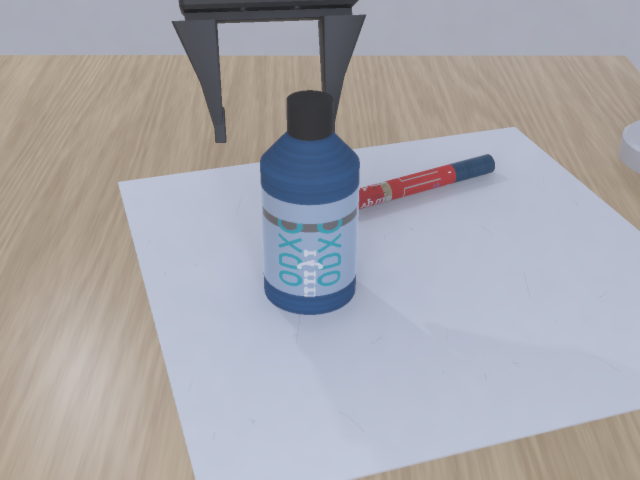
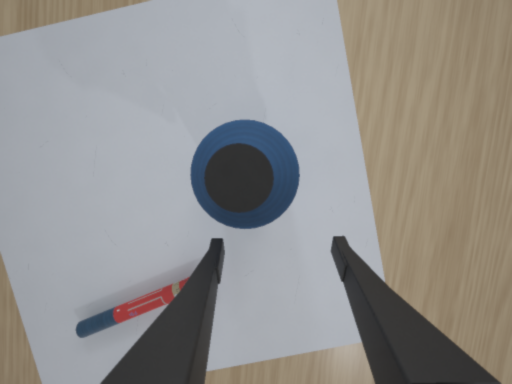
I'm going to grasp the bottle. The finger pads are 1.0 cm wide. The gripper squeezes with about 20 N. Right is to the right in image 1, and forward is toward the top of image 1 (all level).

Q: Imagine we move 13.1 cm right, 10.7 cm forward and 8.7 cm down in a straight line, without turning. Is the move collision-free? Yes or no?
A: No
